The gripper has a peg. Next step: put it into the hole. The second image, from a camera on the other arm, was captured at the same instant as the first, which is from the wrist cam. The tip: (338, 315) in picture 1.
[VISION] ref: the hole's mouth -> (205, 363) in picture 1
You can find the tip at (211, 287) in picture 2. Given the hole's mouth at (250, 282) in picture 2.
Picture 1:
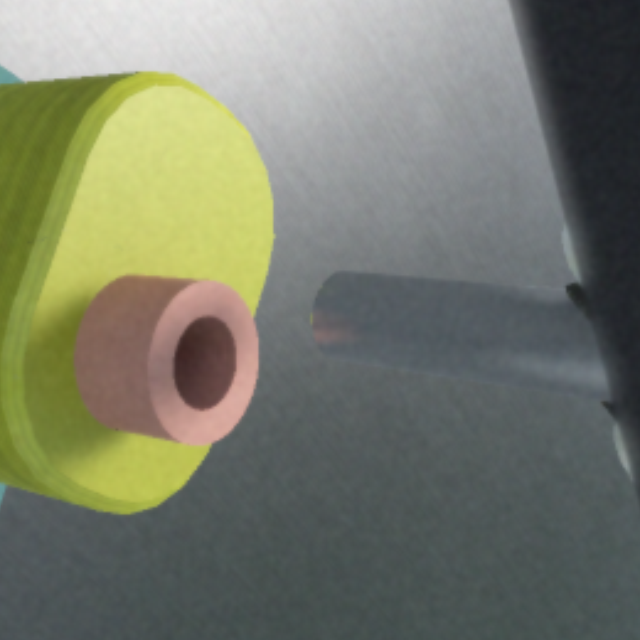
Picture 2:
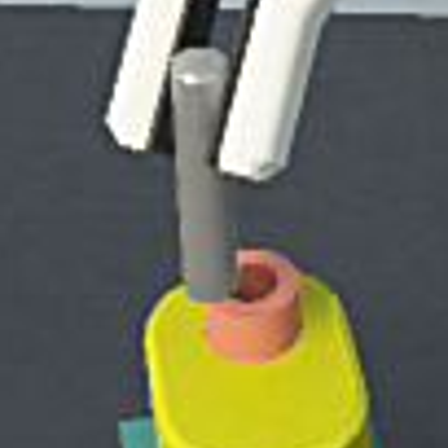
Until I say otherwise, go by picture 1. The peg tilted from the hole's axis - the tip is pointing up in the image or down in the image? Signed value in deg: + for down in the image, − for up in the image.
-1
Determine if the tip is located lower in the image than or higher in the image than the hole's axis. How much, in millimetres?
5 mm higher
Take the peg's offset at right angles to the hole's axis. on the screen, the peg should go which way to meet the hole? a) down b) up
a
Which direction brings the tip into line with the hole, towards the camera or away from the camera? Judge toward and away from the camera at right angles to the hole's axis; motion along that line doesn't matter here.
Towards
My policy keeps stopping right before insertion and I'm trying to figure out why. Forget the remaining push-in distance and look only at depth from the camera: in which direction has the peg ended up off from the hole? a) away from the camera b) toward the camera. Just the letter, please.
a
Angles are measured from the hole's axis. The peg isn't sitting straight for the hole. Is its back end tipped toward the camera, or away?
Toward
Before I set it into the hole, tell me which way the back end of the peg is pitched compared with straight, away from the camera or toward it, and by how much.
Toward the camera by 2°
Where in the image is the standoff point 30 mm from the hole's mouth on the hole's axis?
(626, 423)
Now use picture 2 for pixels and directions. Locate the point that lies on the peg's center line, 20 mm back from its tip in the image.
(204, 149)
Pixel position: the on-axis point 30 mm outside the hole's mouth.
(234, 85)
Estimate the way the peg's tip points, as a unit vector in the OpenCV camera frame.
[0.03, 0.88, 0.47]
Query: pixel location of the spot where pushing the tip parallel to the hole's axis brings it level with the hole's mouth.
(214, 325)
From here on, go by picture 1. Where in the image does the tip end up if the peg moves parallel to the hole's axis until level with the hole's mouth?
(271, 308)
